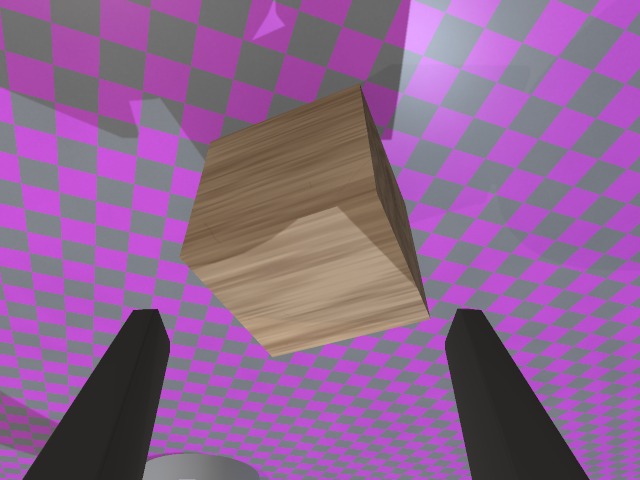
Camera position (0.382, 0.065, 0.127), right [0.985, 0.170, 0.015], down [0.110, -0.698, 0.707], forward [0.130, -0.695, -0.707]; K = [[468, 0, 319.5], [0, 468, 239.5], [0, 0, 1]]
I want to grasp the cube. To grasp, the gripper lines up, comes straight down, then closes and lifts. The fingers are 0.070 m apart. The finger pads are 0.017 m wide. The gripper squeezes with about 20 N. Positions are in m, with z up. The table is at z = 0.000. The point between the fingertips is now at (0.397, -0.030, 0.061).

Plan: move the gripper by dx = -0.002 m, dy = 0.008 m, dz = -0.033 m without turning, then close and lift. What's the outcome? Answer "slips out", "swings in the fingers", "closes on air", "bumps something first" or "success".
success

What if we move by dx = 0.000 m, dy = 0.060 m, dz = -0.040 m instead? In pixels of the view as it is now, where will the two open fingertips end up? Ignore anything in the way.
(188, 11) and (512, 15)
